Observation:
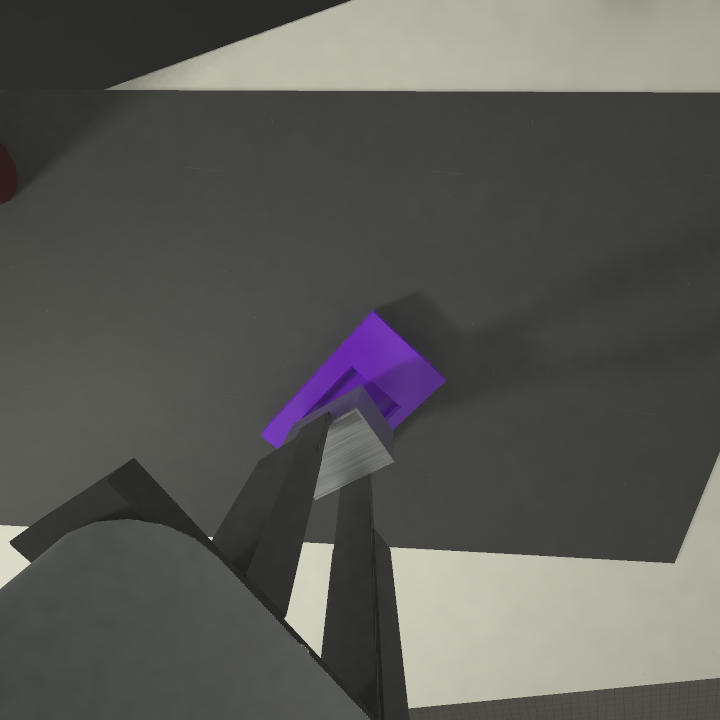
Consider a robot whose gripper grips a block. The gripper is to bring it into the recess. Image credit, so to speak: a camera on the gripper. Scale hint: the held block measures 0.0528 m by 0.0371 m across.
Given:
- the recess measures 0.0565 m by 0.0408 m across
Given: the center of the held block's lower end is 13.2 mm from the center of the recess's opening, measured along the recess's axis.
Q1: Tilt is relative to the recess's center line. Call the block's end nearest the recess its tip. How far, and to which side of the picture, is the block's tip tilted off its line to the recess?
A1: 2° to the right
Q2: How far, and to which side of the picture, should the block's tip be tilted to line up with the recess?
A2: 2° to the left
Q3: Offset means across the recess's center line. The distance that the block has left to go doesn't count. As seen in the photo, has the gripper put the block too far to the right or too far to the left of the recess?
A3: It has put it too far to the left.
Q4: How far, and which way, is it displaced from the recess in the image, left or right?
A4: 1.5 mm left
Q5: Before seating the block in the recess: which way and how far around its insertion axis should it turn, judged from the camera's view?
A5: counterclockwise 15°
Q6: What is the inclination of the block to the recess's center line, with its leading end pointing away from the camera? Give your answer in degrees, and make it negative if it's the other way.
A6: -2
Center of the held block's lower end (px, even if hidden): [343, 425]
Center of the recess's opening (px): [347, 415]
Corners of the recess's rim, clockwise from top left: [352, 368], [397, 407], [342, 459], [299, 424]
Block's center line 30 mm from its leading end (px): [335, 453]
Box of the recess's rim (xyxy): [299, 368, 397, 459]
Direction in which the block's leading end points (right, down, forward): [0.08, -0.30, 0.95]
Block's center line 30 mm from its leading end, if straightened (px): [338, 451]
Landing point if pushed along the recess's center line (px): [345, 416]
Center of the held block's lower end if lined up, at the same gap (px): [345, 425]
